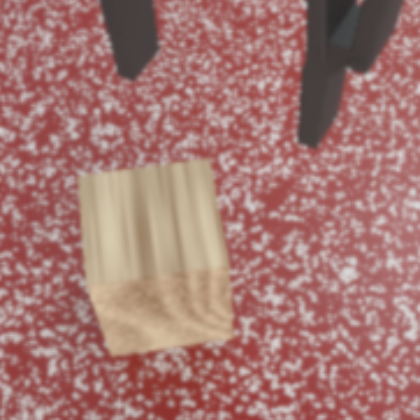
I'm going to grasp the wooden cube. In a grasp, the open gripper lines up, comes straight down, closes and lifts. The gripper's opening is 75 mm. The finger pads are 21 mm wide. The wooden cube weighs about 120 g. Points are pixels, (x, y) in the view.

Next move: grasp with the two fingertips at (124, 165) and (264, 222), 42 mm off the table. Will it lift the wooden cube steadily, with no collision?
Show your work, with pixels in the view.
Way in: clear.
The fingers overlap it by 18 mm from their tips.
They meet a corner or a slope.
That's too steep for friction to hold.
Answer: No.
